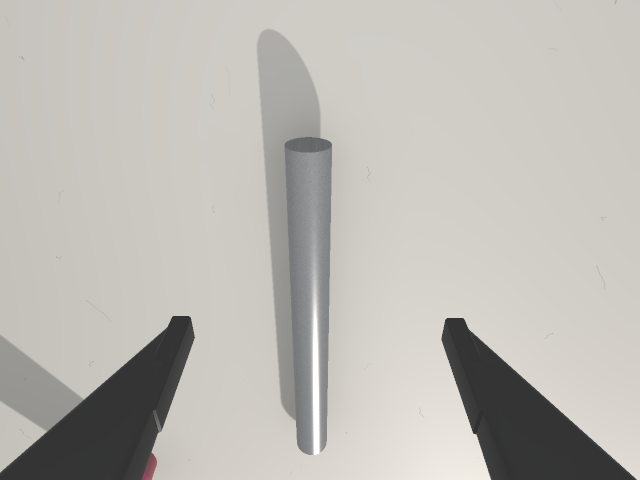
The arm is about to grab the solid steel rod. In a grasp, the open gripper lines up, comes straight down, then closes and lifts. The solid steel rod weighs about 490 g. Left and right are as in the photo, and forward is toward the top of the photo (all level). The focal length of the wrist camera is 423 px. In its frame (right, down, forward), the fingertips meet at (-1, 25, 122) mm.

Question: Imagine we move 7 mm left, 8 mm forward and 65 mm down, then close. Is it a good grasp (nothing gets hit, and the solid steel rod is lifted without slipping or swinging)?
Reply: No

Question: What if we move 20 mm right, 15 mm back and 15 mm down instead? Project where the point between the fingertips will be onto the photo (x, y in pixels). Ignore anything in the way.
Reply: (378, 330)

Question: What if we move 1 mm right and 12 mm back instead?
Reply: (323, 358)
